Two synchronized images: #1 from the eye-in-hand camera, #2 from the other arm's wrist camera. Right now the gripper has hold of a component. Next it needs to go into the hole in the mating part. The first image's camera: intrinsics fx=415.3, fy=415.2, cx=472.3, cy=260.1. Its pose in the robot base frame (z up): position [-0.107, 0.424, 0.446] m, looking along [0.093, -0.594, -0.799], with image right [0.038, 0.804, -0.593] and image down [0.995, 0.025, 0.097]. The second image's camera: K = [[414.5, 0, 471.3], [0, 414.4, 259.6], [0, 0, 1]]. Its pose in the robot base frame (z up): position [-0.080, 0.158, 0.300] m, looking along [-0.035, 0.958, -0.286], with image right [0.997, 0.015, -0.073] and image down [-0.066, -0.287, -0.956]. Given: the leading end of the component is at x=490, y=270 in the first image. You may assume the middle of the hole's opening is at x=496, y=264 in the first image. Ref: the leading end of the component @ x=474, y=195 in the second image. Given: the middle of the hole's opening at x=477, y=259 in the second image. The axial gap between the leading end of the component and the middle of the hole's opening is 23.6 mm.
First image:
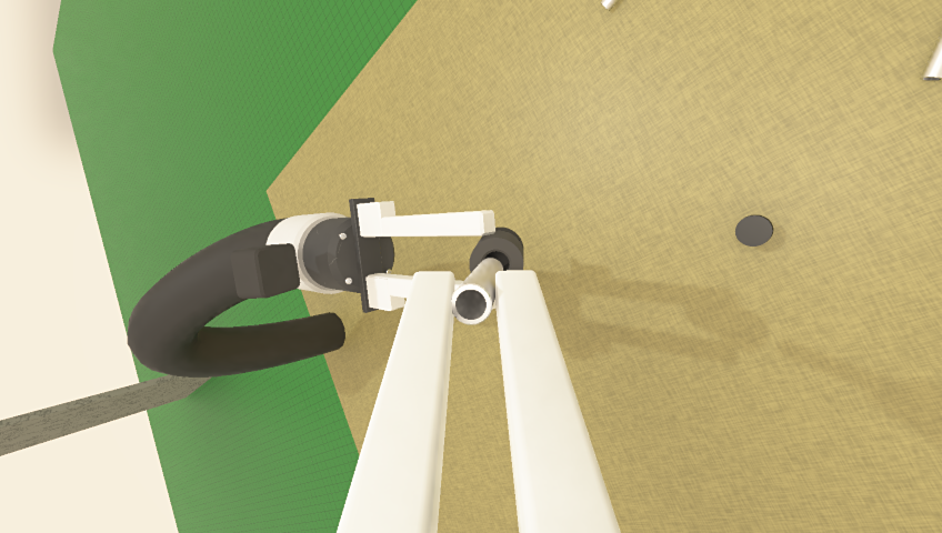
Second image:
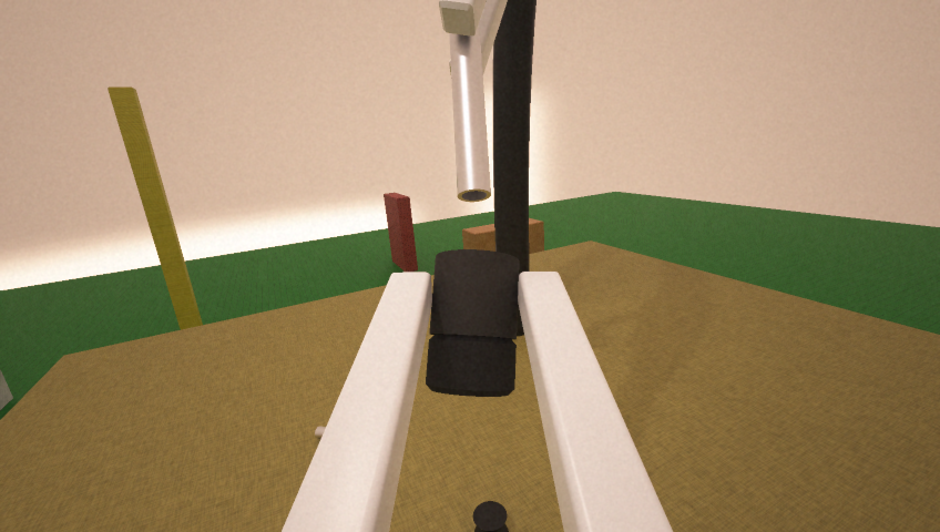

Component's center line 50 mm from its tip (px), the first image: x=481, y=287
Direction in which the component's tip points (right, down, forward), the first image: [0.11, -0.10, 0.99]
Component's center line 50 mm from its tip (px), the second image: x=467, y=77
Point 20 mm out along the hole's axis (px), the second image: x=480, y=206

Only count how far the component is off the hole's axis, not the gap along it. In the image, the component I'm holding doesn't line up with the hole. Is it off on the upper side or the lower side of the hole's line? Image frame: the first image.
upper

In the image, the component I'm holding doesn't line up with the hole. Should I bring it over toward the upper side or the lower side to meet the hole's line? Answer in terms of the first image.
lower
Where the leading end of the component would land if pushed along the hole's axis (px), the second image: x=470, y=258
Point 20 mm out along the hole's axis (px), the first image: x=493, y=273
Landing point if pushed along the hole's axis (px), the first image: x=494, y=260
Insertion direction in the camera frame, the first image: [0.12, -0.21, 0.97]

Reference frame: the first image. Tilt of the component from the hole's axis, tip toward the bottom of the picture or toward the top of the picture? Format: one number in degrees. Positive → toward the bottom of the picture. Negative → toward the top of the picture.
6.6
